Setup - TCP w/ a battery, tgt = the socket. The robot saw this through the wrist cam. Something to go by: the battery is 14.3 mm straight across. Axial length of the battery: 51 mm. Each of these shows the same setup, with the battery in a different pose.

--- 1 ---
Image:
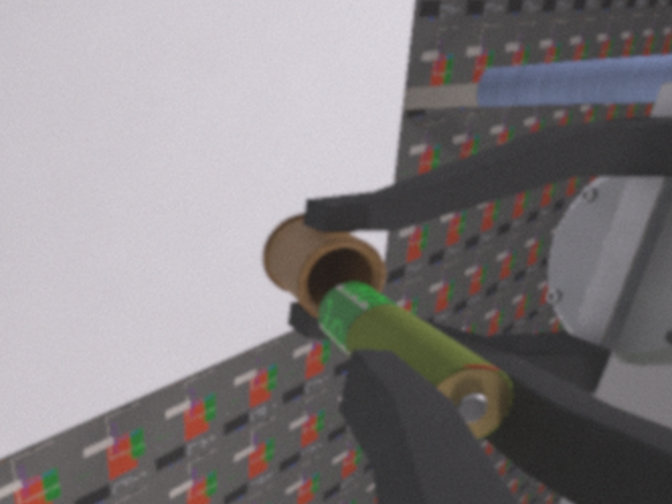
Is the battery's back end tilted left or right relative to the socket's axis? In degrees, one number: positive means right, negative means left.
+1
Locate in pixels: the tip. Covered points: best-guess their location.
(348, 311)

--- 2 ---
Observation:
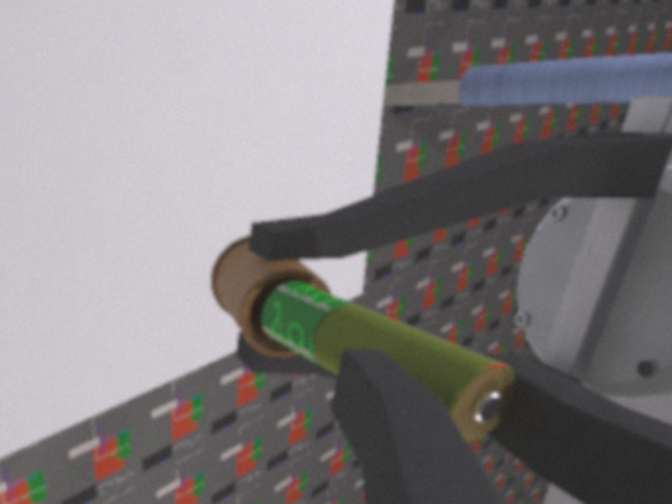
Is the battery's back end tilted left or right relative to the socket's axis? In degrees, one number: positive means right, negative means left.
+22
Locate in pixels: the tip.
(287, 310)
